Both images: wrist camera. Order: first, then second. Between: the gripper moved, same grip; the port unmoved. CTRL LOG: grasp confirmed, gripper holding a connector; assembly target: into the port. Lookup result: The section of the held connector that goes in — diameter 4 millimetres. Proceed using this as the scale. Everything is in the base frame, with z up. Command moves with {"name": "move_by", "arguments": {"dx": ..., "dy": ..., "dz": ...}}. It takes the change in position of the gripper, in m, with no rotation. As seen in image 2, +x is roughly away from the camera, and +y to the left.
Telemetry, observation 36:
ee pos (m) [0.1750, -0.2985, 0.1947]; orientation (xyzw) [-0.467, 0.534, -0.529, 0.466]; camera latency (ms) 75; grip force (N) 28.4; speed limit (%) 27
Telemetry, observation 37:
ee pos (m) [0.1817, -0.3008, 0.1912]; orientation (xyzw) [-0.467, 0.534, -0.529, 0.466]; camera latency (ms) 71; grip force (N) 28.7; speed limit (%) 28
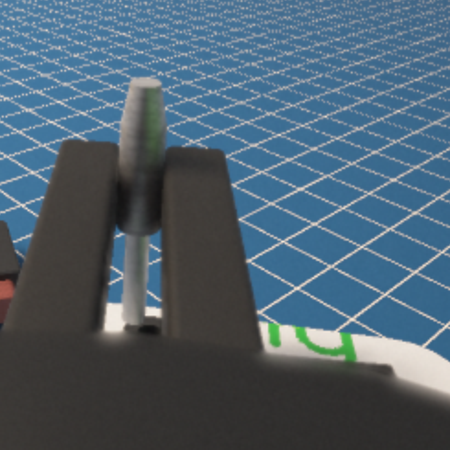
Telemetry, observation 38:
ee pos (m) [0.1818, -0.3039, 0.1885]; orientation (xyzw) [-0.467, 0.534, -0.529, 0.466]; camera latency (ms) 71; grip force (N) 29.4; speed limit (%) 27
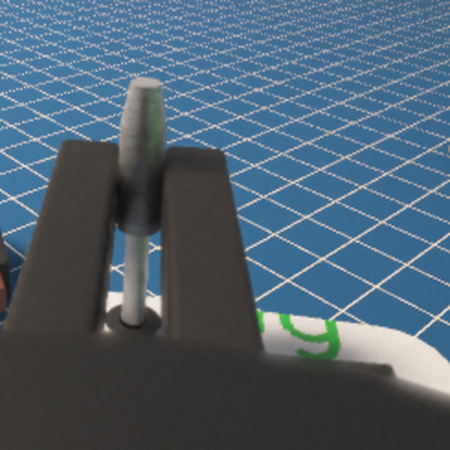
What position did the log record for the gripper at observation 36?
[0.1750, -0.2985, 0.1947]

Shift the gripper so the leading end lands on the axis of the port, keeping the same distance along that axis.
{"name": "move_by", "arguments": {"dx": 0.0002, "dy": 0.0000, "dz": 0.0000}}
